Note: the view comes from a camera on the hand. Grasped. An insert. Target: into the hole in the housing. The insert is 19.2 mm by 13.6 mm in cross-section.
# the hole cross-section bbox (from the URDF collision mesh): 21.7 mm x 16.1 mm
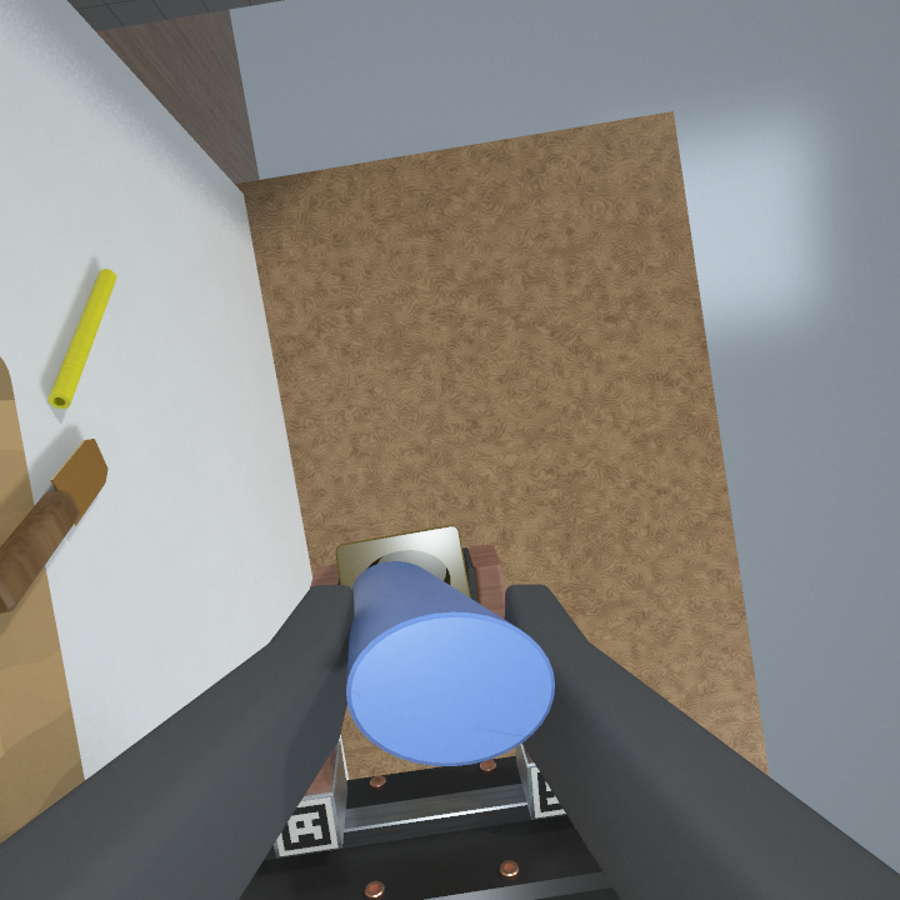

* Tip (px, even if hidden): (394, 591)
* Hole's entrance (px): (404, 585)
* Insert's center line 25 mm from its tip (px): (402, 604)
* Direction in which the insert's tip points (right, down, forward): [-0.14, 0.11, 0.98]
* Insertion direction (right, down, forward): [-0.03, 0.11, 0.99]
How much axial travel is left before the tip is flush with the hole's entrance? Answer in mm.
Can't tell exactly from nearly end-on: probably 0 to 15 mm. A side view would settle it.
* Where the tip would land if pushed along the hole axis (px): (396, 589)
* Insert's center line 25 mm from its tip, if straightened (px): (388, 604)
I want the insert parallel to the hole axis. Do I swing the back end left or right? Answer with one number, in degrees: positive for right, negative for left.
-6
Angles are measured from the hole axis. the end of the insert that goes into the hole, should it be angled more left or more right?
right
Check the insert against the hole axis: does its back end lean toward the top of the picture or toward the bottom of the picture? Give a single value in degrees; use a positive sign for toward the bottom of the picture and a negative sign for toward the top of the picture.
0
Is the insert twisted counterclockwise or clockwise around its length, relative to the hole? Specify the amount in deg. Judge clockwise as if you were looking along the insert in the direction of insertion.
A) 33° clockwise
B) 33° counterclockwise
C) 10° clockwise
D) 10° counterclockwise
C
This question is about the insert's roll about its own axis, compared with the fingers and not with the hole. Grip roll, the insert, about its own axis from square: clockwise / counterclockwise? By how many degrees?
0°
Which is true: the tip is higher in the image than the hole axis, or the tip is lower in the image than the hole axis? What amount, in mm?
1.0 mm lower
